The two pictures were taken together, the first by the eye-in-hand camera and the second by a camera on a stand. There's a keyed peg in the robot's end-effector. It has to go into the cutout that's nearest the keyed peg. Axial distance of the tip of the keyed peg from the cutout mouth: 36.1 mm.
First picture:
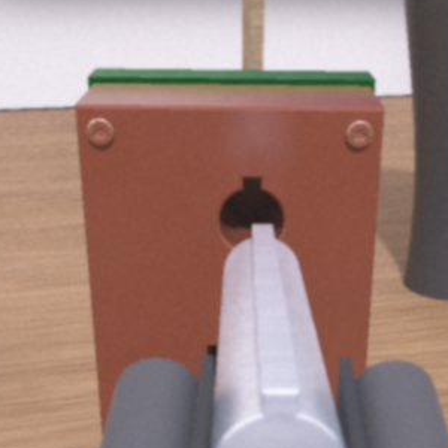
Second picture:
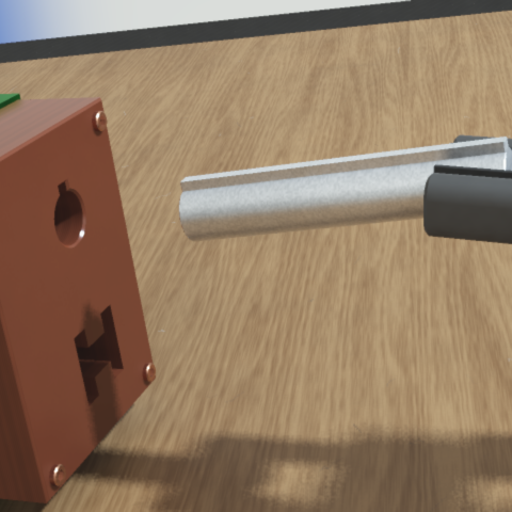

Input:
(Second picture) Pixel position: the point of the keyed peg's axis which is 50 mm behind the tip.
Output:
(369, 194)

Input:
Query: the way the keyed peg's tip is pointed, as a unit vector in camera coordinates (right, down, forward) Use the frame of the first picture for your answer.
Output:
[-0.03, -0.35, 0.94]

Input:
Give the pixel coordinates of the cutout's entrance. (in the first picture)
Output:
(251, 221)

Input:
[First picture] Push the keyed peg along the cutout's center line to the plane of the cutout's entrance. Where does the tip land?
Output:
(259, 218)

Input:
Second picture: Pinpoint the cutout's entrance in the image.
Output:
(70, 218)

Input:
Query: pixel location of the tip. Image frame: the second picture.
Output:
(191, 214)

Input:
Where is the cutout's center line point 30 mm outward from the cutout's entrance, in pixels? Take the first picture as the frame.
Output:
(252, 266)

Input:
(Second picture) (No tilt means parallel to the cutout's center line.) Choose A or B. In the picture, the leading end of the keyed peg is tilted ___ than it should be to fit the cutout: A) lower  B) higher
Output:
A

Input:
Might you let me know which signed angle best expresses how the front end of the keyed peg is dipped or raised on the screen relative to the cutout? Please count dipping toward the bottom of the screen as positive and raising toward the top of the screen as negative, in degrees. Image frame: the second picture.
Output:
+6°

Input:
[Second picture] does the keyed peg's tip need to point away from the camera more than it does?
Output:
no

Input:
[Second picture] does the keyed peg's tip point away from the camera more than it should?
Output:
yes

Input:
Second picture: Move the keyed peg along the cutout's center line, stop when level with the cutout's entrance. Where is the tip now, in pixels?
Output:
(73, 213)

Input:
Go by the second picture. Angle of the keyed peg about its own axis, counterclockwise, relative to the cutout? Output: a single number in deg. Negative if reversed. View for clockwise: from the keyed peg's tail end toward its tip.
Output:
0

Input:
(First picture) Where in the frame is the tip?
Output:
(261, 274)

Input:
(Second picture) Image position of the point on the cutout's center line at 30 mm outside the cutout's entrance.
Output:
(168, 219)

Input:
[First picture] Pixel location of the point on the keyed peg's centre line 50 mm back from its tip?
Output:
(269, 361)

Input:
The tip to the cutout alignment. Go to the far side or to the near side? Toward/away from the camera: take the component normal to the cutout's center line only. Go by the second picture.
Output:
near side

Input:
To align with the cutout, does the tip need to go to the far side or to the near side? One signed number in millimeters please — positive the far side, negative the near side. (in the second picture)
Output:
-1.4

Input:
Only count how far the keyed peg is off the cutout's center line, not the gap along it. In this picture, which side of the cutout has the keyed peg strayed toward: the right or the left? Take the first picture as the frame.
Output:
It has strayed toward the right.

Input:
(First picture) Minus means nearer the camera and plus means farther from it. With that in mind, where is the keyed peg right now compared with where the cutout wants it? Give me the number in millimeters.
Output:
-0.7 mm

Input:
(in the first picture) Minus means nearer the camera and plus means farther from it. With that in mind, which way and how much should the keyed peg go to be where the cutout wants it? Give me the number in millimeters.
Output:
+0.7 mm
